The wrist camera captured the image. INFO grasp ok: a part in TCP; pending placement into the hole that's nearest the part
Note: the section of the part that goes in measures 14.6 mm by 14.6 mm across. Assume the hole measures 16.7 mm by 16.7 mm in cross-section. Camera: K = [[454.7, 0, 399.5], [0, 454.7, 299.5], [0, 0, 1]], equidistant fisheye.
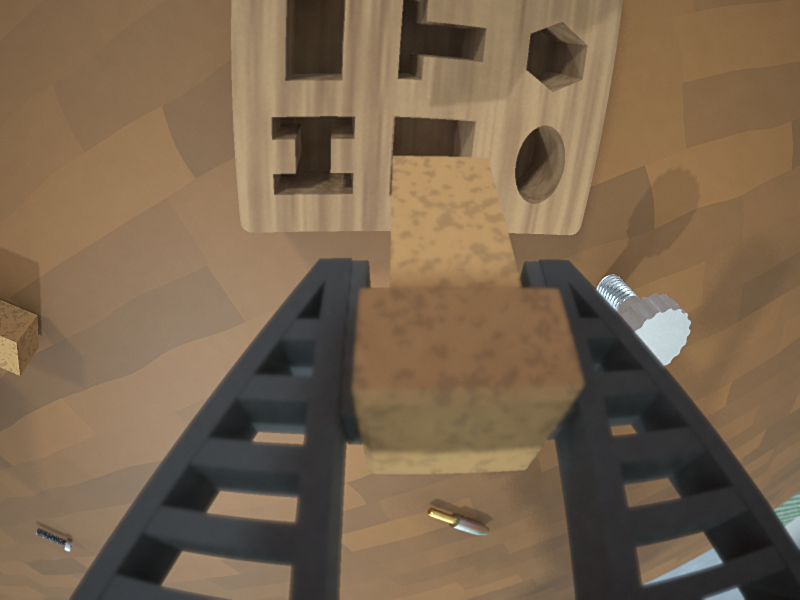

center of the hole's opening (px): (432, 158)
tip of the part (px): (438, 194)
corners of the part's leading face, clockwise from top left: (392, 156), (487, 157), (477, 229), (393, 228)
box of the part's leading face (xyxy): [392, 156, 487, 229]
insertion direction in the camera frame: [-0.13, -0.54, 0.83]
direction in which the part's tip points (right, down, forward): [0.00, -0.76, 0.65]
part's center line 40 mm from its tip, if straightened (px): (528, 350)
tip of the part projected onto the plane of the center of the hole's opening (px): (417, 160)

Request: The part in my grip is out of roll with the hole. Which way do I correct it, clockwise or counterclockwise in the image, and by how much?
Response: Clockwise, by 5°.

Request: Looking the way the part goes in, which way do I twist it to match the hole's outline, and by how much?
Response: Clockwise, 5°

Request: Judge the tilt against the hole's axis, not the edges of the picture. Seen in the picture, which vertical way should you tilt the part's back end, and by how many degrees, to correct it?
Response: Up, 16°

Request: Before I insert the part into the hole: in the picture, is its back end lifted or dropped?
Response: Dropped

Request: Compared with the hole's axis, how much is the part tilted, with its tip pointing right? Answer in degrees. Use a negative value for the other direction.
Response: 7

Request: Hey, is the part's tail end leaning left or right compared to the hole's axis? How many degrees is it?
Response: left, 7°

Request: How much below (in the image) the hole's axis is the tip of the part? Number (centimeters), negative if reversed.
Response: 0.04

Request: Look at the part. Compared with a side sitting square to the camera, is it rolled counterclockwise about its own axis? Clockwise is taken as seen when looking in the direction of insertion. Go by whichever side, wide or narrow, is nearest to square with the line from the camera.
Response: no
